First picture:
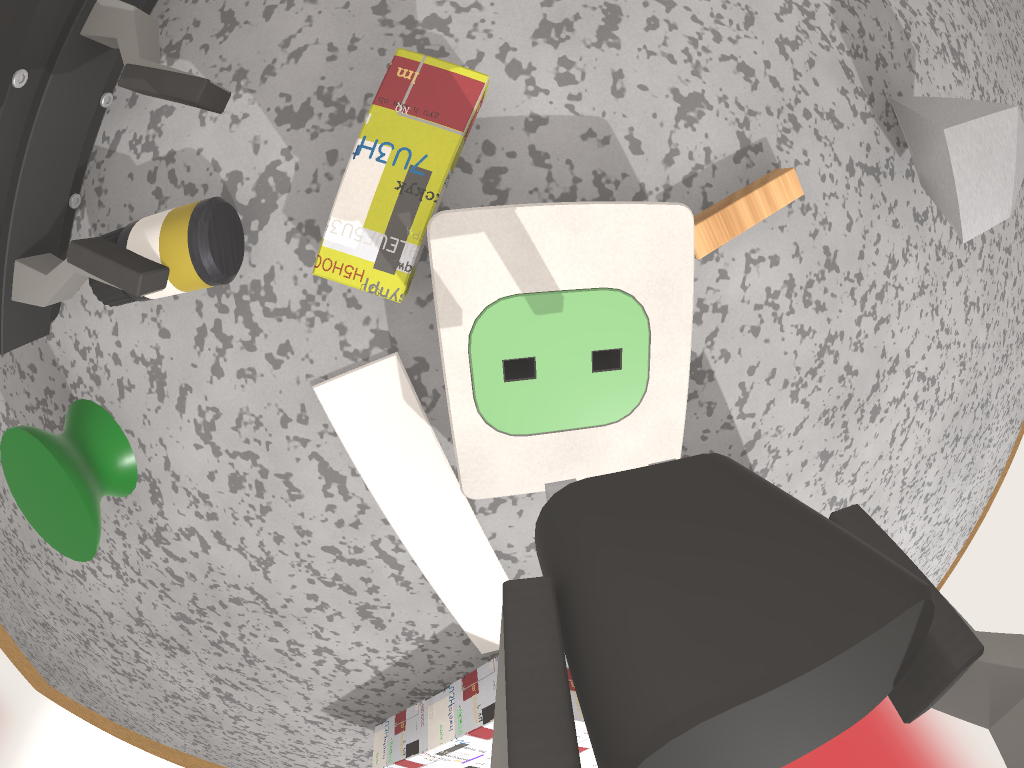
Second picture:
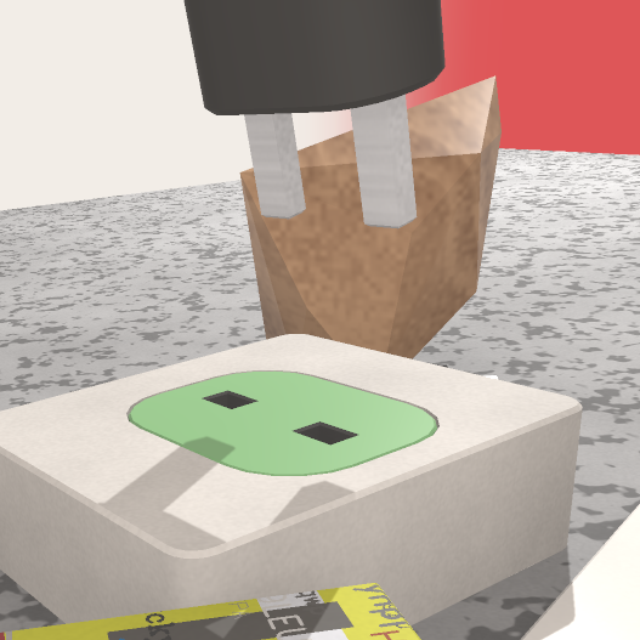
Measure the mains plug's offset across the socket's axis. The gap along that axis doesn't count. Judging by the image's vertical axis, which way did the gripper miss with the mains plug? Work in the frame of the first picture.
Down
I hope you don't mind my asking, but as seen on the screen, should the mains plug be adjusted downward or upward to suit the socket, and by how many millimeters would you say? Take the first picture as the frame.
Upward, 15.7 mm
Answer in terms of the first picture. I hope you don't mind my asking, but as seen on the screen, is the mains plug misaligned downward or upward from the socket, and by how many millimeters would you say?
Downward, 15.7 mm
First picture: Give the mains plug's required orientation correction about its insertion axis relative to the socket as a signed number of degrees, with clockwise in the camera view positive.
2°
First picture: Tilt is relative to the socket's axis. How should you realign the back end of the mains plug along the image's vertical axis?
Tilt it down
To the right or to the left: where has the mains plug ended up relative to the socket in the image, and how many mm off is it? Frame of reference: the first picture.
To the right, 4.7 mm
